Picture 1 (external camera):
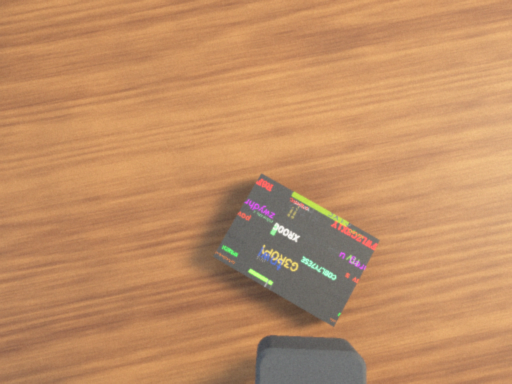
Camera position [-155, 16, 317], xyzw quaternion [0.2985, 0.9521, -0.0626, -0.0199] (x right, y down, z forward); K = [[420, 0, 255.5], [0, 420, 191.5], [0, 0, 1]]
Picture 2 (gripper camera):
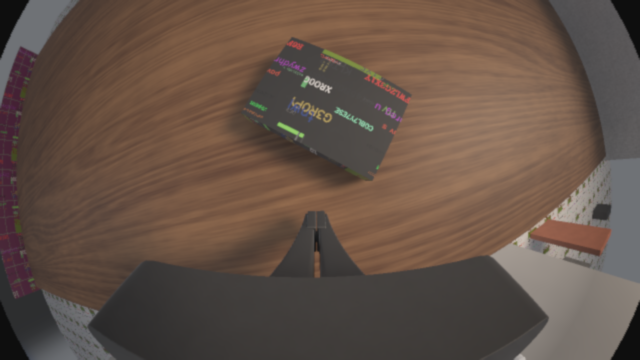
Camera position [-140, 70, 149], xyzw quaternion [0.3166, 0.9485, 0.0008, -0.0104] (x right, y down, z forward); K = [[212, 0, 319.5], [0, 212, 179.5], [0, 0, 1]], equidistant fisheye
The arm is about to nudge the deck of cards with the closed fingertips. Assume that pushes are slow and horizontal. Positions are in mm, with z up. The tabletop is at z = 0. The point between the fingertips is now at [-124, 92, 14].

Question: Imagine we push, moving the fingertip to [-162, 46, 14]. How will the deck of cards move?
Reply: It slides along with almost no turn.

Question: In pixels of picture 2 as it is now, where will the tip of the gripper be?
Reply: [320, 131]
